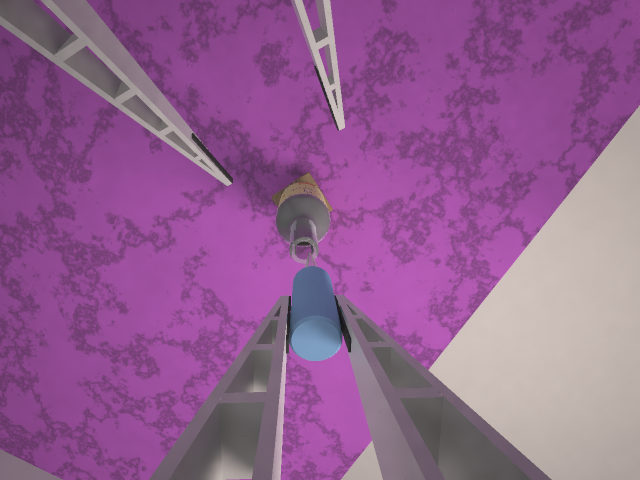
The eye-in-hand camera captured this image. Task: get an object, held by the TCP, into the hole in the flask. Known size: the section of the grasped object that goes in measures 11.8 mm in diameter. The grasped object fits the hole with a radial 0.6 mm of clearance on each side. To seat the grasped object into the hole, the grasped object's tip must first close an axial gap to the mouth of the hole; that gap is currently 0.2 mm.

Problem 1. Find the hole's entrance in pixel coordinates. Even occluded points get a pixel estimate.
[304, 250]

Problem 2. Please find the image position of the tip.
[310, 253]

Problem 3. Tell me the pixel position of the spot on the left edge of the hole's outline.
[294, 251]

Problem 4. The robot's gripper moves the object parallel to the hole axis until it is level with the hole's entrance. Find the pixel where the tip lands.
[310, 253]

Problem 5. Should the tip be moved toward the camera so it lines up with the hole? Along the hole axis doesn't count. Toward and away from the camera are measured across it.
Yes

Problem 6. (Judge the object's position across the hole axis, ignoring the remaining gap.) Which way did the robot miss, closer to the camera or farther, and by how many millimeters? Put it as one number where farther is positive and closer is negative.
+2.5 mm

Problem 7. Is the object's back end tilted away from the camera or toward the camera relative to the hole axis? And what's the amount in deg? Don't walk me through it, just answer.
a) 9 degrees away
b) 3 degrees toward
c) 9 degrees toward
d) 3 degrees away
b

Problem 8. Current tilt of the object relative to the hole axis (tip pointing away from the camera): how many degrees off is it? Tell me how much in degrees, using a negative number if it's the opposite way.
3

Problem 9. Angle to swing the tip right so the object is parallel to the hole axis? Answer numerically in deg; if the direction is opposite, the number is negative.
-1

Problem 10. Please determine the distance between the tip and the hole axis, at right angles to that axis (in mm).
4.7 mm
